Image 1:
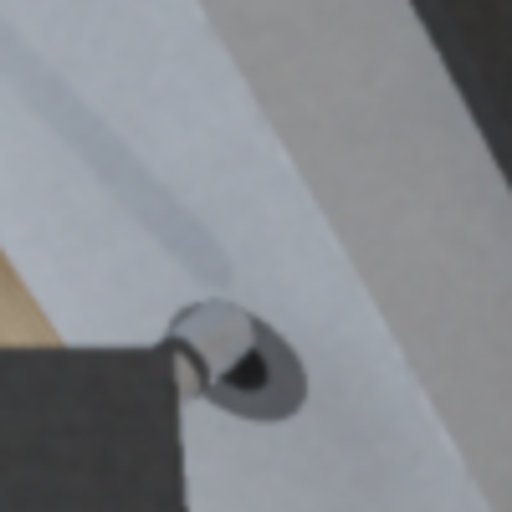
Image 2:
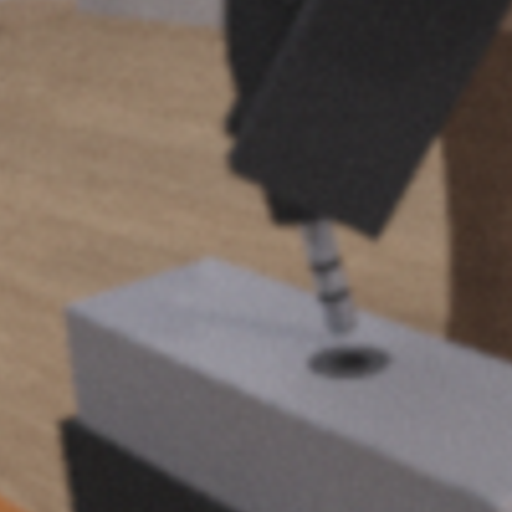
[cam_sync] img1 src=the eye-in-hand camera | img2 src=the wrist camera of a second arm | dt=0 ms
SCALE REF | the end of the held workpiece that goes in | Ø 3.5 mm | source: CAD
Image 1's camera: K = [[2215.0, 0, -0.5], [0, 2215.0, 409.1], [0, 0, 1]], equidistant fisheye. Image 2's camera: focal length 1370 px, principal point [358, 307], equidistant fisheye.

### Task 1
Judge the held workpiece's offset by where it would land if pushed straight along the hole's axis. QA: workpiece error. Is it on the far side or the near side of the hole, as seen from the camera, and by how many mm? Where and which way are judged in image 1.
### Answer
Near side, 4.7 mm

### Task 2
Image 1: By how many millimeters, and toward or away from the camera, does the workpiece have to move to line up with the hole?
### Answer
4.7 mm away from the camera.

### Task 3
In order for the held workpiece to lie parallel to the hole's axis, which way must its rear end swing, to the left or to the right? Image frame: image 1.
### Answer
right

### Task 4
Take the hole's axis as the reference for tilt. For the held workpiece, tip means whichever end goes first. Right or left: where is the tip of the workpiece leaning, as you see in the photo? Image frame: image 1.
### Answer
right
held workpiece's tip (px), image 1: [233, 319]
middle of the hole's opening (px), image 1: [236, 362]
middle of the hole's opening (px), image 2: [349, 361]
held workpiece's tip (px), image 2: [344, 331]
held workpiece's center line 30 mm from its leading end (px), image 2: [271, 64]
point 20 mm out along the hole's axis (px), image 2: [340, 176]
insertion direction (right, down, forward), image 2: [0.04, 0.93, 0.37]
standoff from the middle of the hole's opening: 1.4 mm
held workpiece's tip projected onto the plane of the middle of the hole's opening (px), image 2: [344, 343]
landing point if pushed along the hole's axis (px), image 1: [244, 303]
